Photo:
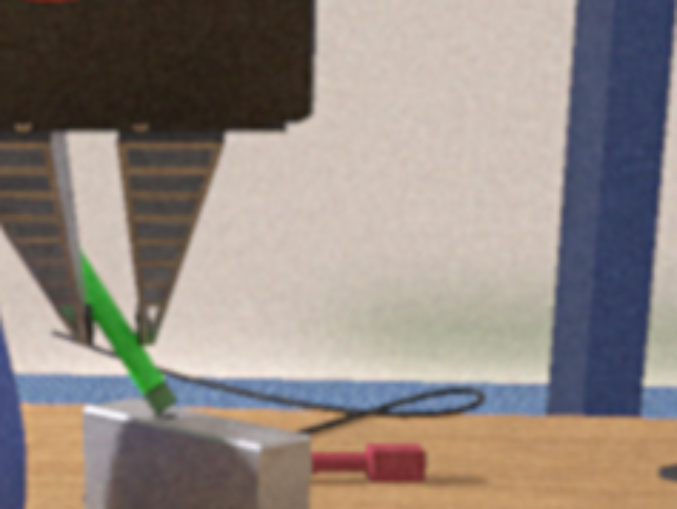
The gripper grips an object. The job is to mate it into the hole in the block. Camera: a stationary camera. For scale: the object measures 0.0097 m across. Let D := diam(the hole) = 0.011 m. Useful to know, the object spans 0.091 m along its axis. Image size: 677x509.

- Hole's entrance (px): (167, 416)
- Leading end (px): (167, 408)
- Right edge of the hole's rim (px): (183, 416)
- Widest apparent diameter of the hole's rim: 31 px
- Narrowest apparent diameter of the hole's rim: 6 px
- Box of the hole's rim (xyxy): [152, 412, 183, 419]
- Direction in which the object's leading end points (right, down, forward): [0.54, 0.82, 0.16]
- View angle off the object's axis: 84 degrees
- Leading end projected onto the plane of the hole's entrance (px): (167, 417)

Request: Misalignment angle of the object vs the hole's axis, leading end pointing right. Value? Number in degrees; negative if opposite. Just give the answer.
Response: 33

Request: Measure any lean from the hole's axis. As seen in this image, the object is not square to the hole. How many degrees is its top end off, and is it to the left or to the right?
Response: 33 degrees, to the left

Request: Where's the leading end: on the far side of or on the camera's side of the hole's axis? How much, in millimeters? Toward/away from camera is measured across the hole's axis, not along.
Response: Hard to tell from this view: probably between 15.0 mm to the camera's side and 5.0 mm to the far side. A closer look or another angle would help.
